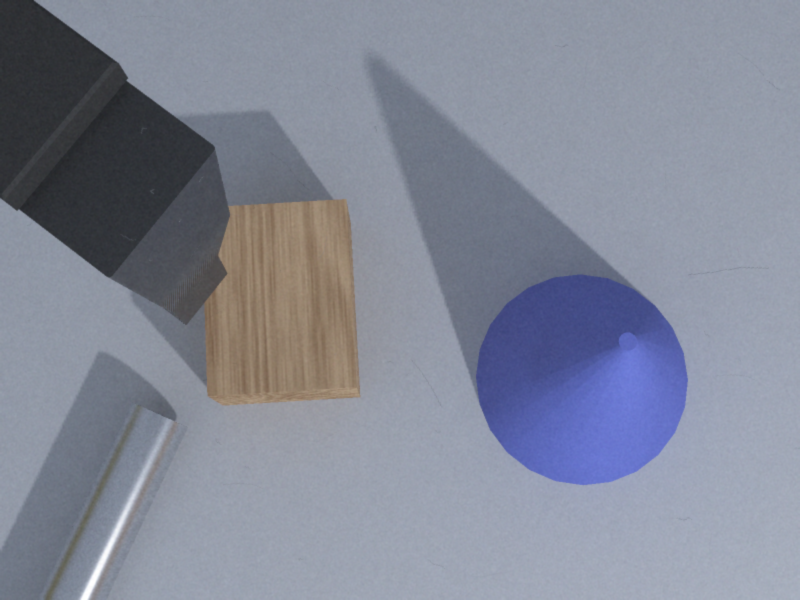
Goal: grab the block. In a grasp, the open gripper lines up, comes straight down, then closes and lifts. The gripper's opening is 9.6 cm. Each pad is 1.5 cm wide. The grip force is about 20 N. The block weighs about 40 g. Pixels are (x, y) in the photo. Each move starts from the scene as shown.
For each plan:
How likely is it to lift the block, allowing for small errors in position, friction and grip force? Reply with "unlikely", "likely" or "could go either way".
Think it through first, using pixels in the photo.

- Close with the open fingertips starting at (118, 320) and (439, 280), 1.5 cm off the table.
Way in: clear.
The fingers overlap it by 1.4 cm from their tips.
Width at the pads: 4.2 cm
Once gripped, the pads press on it head-on.
Weight: about 40 g
Center of mass: (282, 305), 0.2 cm horizontally from the middle of where it's gripped
The pads can hold that.
Answer: likely

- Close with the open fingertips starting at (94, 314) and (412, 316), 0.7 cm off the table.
Way in: clear.
The fingers overlap it by 2.2 cm from their tips.
Width at the pads: 4.1 cm
Once gripped, the pads press on it head-on.
Weight: about 40 g
Center of mass: (282, 305), 0.2 cm horizontally from the middle of where it's gripped
The pads can hold that.
Answer: likely

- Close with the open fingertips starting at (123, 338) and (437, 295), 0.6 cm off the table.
Way in: clear.
The fingers overlap it by 2.3 cm from their tips.
Width at the pads: 4.2 cm
Once gripped, the pads press on it head-on.
Weight: about 40 g
Center of mass: (282, 305), 0.2 cm horizontally from the middle of where it's gripped
The pads can hold that.
Answer: likely

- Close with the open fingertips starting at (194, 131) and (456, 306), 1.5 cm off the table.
Way in: clear.
The fingers overlap it by 1.4 cm from their tips.
They meet a corner or a slope.
That's too steep for friction to hold.
Answer: unlikely

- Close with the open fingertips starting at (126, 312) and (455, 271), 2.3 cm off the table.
Way in: clear.
The fingers overlap it by 0.6 cm from their tips.
Width at the pads: 4.2 cm
Once gripped, the pads press on it head-on.
Weight: about 40 g
Center of mass: (282, 305), 0.2 cm horizontally from the middle of where it's gripped
The pads can hold that.
Answer: likely
